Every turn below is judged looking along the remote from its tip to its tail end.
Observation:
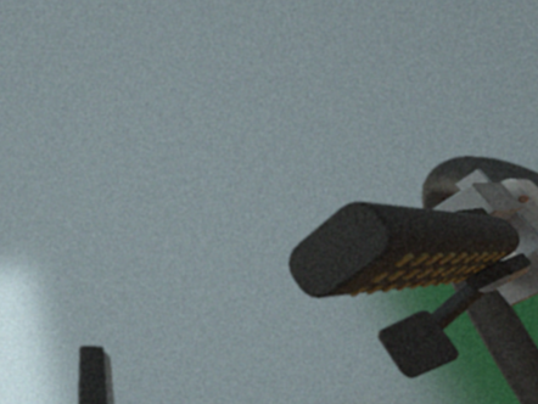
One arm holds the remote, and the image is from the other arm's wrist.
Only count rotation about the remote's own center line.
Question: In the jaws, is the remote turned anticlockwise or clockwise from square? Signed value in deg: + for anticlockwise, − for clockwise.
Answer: 3
